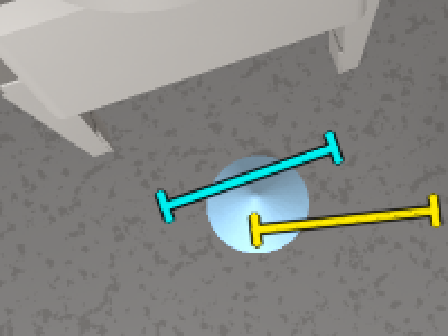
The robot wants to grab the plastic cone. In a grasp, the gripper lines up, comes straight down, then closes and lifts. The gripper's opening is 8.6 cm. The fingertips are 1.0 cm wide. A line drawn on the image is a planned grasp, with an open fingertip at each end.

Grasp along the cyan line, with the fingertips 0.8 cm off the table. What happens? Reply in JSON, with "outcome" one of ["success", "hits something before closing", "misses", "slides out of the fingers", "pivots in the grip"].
{"outcome": "slides out of the fingers"}
